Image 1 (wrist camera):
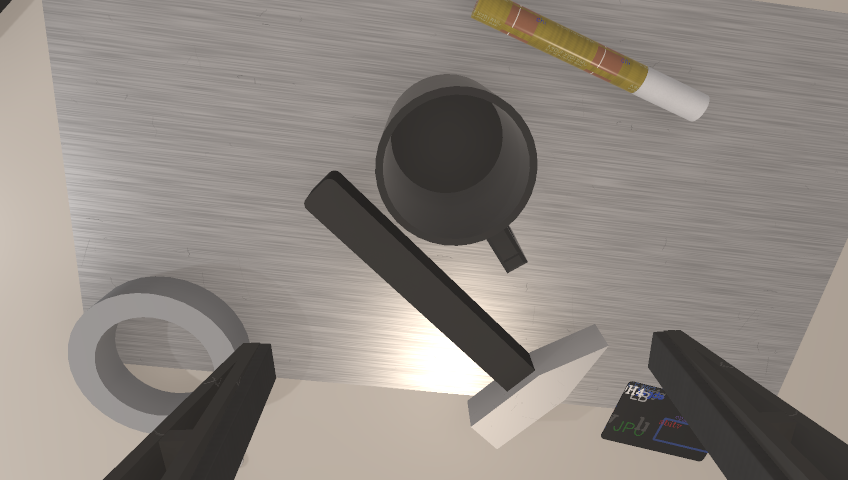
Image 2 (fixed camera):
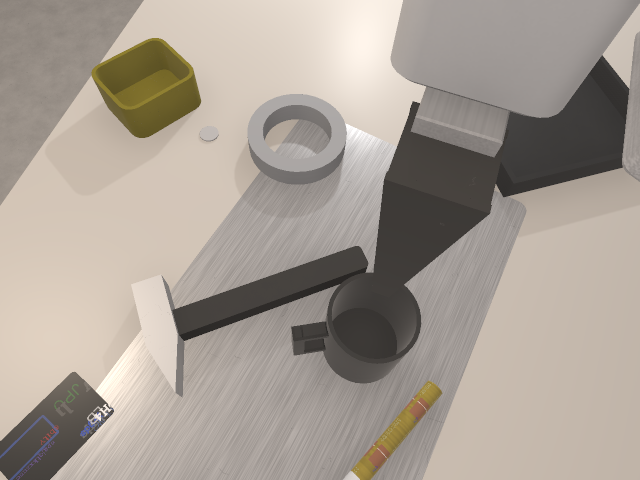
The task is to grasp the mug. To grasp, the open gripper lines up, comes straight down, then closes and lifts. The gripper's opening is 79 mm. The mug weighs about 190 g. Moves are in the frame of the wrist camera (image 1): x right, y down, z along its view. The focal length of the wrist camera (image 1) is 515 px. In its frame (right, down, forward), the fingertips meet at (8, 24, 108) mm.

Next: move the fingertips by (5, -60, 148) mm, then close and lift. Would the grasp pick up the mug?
Yes.

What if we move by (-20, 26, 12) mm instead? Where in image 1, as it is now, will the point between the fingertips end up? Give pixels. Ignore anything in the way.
(370, 455)

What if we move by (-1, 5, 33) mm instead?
(450, 347)

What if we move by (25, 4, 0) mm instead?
(582, 372)
